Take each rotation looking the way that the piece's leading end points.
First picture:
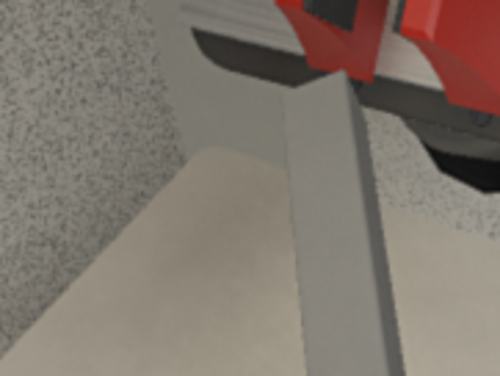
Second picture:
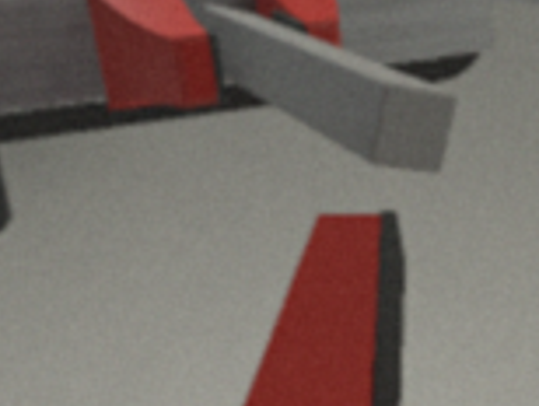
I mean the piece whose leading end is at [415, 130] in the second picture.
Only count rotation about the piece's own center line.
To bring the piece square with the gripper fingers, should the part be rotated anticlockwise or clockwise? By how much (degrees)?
clockwise, 18°
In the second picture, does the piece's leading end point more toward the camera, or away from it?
toward
